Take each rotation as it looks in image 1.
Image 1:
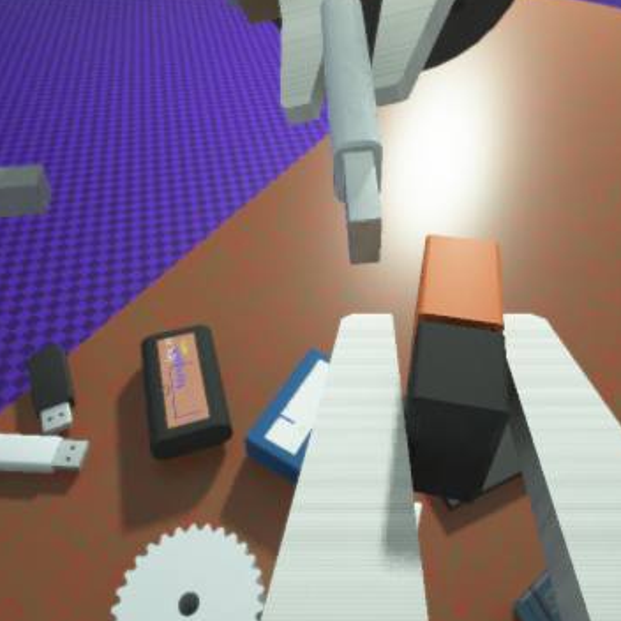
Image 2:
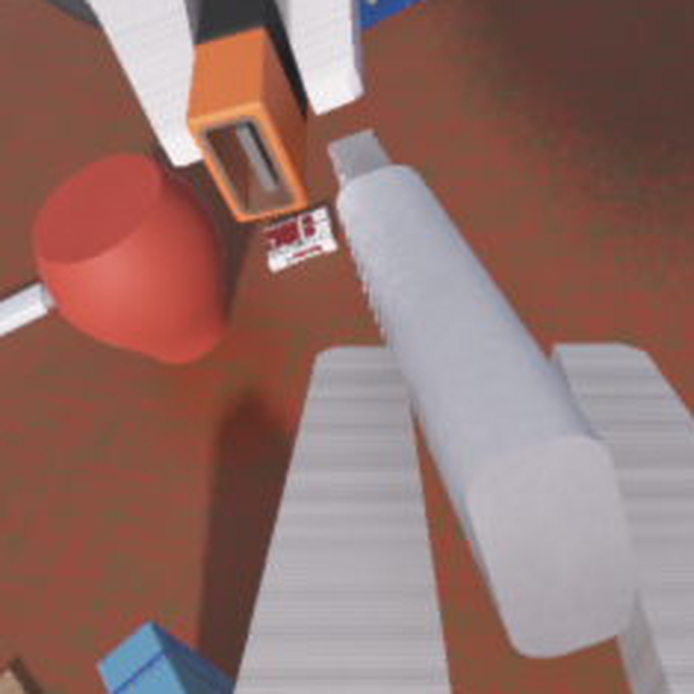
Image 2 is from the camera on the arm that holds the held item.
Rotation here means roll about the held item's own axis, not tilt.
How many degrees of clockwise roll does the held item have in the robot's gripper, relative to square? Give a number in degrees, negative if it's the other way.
18
